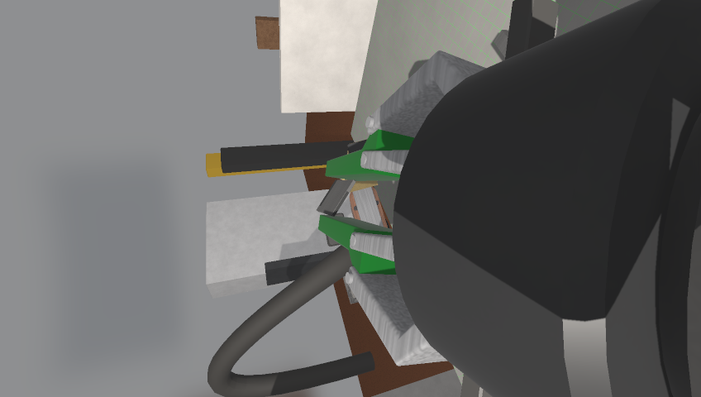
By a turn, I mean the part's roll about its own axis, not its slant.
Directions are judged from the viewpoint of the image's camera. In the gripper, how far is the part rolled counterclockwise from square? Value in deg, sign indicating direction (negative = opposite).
-26
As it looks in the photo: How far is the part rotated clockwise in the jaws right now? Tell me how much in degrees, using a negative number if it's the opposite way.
26
